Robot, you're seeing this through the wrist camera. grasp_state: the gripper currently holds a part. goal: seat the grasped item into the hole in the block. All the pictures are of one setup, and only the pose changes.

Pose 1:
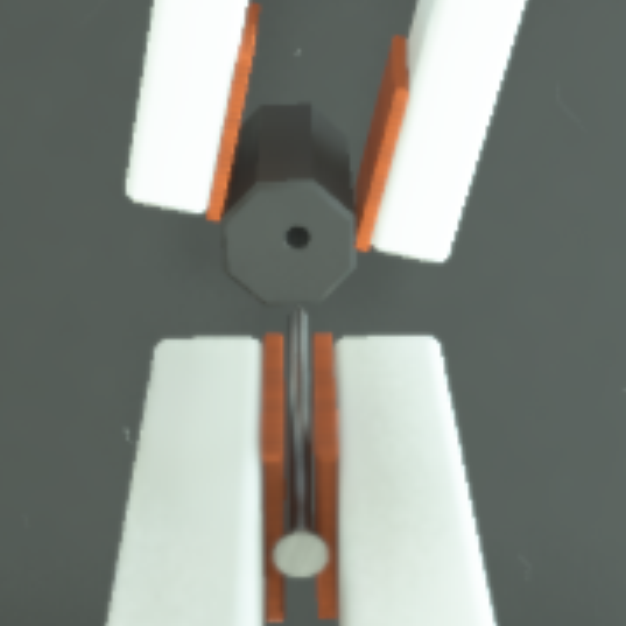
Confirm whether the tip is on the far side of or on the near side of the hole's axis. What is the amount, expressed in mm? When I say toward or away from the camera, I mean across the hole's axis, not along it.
0.0 mm
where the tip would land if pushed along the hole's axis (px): [297, 238]

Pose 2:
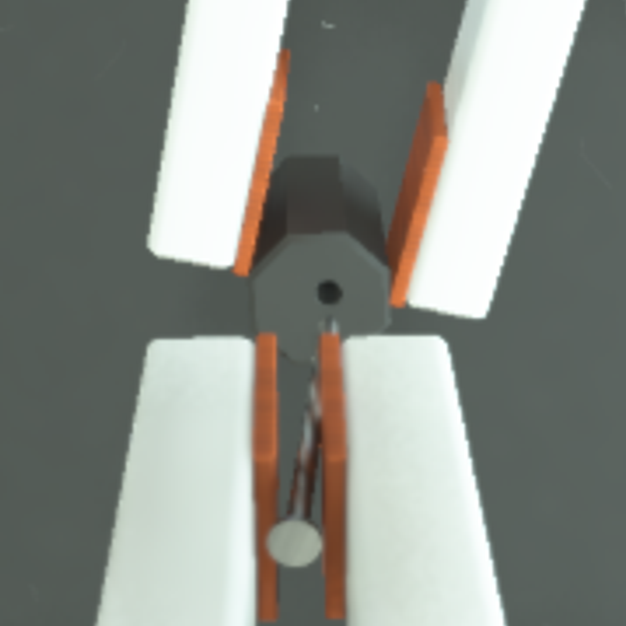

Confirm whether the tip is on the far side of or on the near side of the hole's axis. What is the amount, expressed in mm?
near side, 0.5 mm
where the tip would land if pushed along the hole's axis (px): [328, 290]

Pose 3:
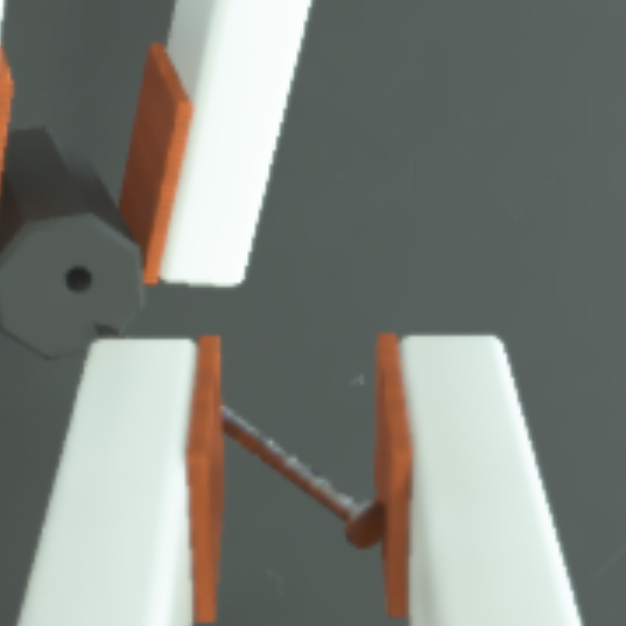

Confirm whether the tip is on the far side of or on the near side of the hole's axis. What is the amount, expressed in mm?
far side, 3.7 mm
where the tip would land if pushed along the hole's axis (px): [84, 303]

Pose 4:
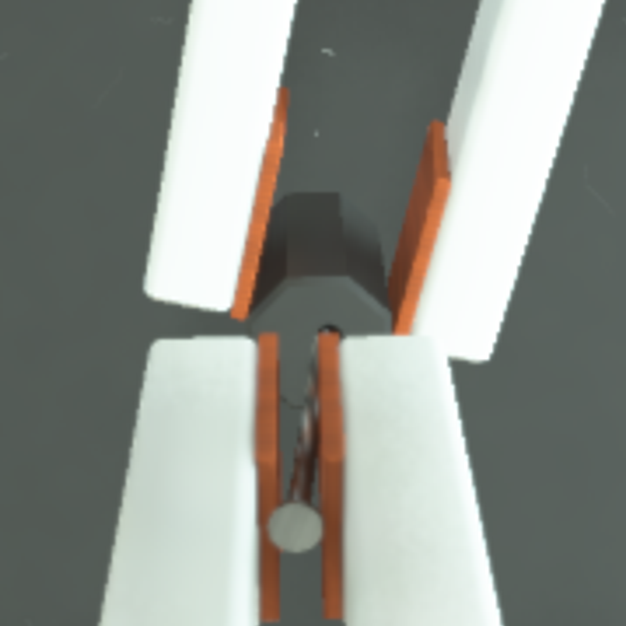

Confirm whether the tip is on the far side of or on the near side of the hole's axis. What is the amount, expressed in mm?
near side, 2.2 mm
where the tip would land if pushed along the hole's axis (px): [325, 323]

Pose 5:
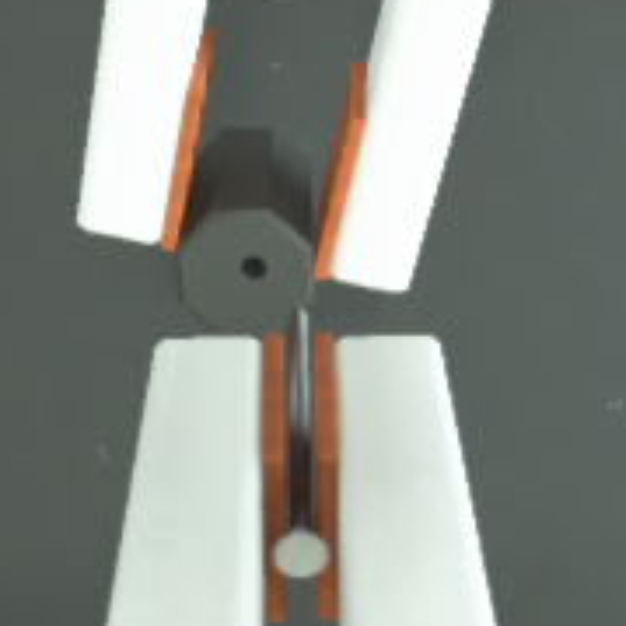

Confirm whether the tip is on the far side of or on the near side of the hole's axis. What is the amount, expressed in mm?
near side, 2.9 mm
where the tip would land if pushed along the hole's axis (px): [298, 252]

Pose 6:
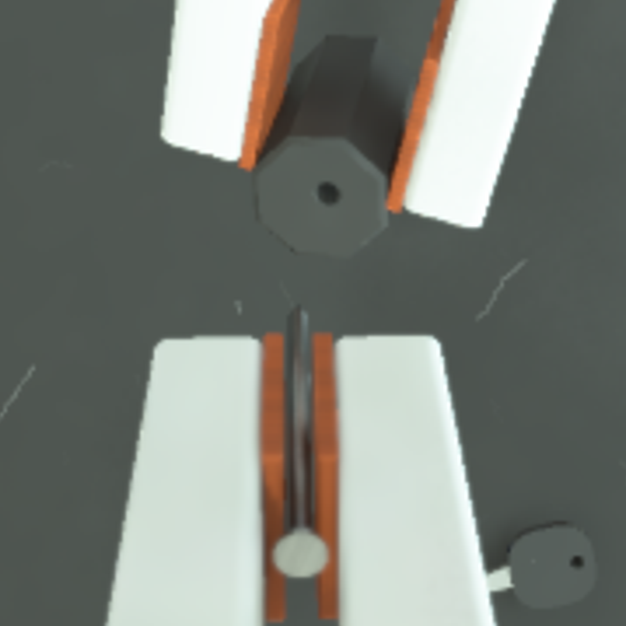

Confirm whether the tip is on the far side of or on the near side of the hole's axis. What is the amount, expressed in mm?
far side, 3.0 mm
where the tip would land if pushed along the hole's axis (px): [327, 212]
